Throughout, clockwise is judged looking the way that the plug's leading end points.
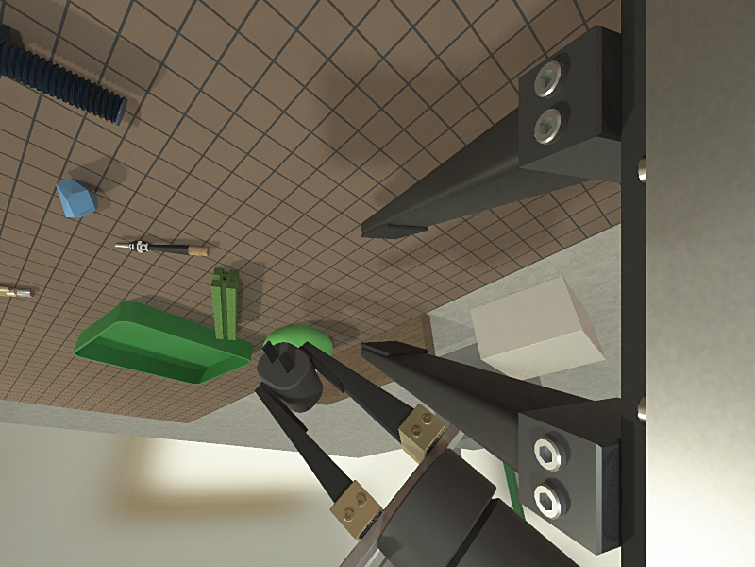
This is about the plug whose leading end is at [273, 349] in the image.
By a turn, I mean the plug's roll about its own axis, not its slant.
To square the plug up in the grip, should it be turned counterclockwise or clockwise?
counterclockwise
